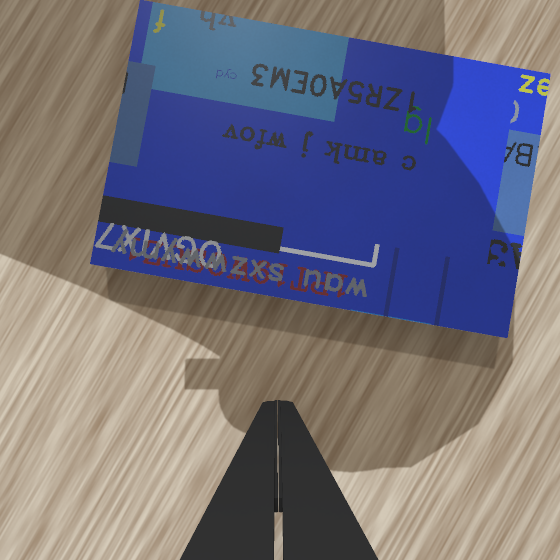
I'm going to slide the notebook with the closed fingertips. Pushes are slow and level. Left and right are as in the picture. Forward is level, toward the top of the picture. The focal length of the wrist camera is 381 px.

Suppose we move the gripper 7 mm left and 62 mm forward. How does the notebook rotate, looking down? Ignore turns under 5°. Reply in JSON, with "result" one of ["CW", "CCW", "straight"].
{"result": "CW"}

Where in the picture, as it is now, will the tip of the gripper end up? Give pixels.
[258, 228]

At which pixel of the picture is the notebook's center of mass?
[320, 173]

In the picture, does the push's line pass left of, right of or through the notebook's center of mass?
Left of it
